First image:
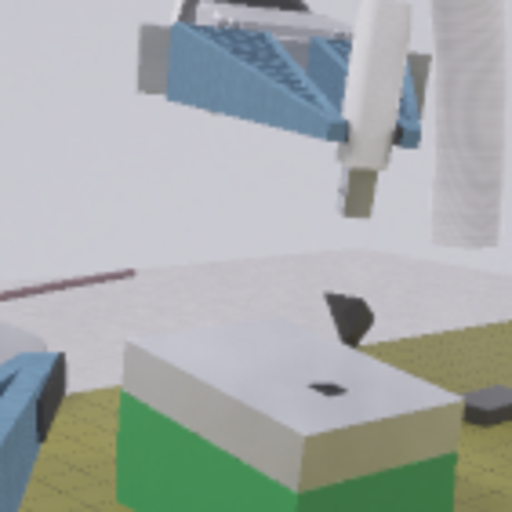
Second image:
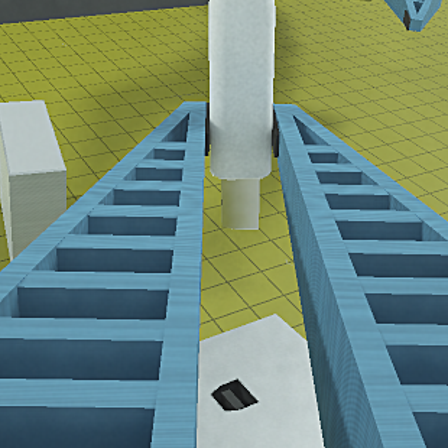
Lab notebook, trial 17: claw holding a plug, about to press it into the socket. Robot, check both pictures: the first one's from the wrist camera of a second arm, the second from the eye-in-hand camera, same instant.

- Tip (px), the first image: [353, 215]
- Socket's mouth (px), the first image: [328, 388]
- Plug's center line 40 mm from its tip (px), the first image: [380, 44]
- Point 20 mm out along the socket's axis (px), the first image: [339, 313]
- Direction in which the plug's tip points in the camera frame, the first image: [-0.13, 0.94, 0.32]
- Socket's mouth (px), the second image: [233, 396]
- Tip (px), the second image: [239, 220]
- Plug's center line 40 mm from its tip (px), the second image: [241, 26]
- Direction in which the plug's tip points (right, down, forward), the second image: [0.00, 0.92, 0.40]
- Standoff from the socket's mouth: 45 mm
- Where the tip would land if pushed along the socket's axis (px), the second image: [232, 397]
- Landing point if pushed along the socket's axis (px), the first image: [329, 388]
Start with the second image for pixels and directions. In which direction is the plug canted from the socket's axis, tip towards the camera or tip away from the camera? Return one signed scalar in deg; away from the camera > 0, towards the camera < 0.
2.1
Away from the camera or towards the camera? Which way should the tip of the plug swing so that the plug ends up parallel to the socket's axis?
Towards
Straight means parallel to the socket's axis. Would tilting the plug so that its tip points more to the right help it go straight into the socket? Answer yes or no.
no
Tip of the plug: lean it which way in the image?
Left
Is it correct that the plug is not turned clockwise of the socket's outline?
No
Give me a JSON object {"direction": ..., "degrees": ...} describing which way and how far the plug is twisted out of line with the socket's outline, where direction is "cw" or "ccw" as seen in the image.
{"direction": "cw", "degrees": 31.3}
